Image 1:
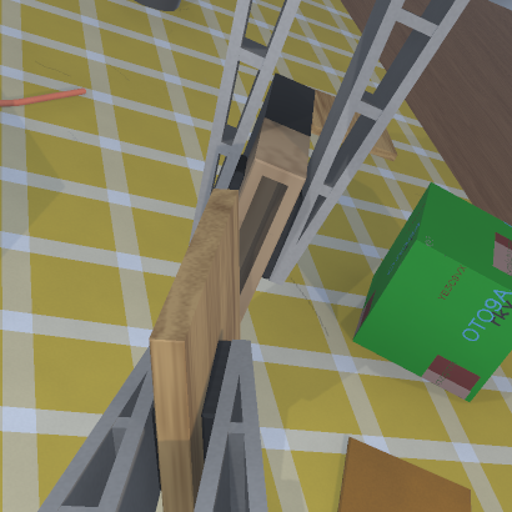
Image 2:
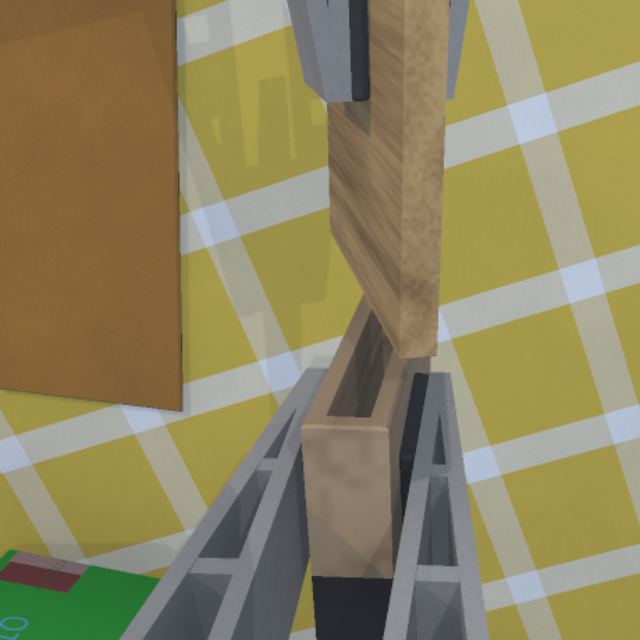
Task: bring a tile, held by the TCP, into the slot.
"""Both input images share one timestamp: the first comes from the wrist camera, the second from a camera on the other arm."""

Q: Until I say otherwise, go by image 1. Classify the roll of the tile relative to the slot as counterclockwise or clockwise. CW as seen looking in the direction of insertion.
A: counterclockwise
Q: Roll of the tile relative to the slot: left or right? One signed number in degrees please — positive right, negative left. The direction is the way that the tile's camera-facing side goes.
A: -21
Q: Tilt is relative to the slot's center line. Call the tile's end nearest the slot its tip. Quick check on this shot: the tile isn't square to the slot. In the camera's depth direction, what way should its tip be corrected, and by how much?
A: Toward the camera, 3°
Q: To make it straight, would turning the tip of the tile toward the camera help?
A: Yes
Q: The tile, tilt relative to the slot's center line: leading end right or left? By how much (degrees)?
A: 2° right
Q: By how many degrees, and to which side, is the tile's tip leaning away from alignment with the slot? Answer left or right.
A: 2 degrees, right
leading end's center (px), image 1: x=228, y=298
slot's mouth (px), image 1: x=234, y=276
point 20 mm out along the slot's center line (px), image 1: x=222, y=327
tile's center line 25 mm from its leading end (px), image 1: x=209, y=362
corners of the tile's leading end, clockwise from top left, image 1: x=213, y=188, x=238, y=189, x=241, y=393, x=219, y=391
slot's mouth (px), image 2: x=376, y=341
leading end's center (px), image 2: x=376, y=285
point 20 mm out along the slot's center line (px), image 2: x=372, y=215
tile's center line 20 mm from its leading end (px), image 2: x=376, y=154
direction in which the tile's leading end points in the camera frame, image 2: [-0.07, 0.88, 0.47]
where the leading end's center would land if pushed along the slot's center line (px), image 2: x=377, y=341
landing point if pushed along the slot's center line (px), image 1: x=233, y=276
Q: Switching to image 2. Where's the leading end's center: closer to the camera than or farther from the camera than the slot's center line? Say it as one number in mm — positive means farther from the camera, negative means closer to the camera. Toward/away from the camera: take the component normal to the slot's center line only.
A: 0.0
